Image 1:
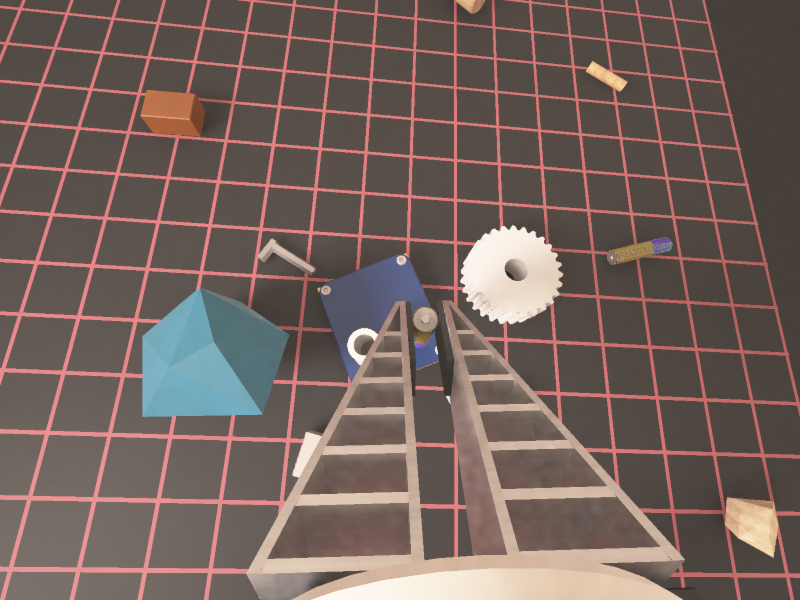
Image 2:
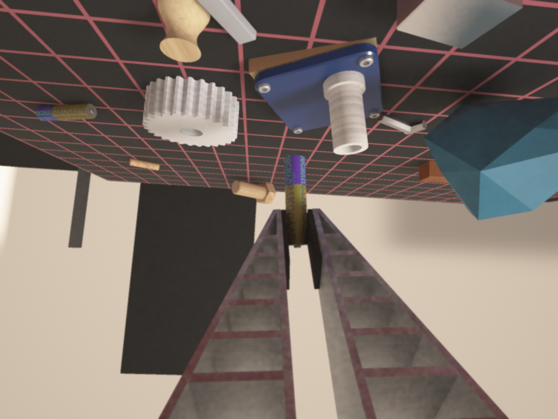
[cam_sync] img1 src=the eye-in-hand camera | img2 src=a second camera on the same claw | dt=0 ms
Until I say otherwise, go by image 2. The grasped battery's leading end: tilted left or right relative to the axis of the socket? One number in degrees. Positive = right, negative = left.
3

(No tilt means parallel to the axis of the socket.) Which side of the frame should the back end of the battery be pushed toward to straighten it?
Right

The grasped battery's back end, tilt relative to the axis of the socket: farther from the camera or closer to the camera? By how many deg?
1 degree farther

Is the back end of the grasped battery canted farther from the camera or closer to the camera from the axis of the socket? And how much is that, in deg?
1 degree farther

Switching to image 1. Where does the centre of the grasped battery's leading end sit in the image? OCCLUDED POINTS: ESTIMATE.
(419, 337)

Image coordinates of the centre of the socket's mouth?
(364, 344)

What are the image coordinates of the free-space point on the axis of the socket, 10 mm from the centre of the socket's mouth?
(361, 342)

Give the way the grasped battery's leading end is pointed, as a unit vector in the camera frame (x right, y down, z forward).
[-0.01, 0.25, 0.97]

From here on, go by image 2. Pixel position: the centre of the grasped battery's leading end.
(294, 157)

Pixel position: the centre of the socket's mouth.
(350, 149)

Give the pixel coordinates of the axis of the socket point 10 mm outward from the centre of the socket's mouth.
(352, 168)

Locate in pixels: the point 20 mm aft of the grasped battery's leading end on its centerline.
(295, 196)

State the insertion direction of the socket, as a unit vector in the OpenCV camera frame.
[-0.07, -0.98, 0.17]

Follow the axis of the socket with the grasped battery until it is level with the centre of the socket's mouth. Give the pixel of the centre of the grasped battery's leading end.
(294, 154)

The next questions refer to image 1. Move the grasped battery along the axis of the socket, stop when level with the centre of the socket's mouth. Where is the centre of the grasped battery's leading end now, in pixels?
(418, 337)

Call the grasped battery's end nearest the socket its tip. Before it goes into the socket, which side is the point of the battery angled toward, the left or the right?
It's angled toward the left.

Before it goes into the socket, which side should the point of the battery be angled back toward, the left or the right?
It should be angled back toward the right.

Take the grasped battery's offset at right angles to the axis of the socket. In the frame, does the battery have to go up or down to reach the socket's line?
It has to go down in the frame.
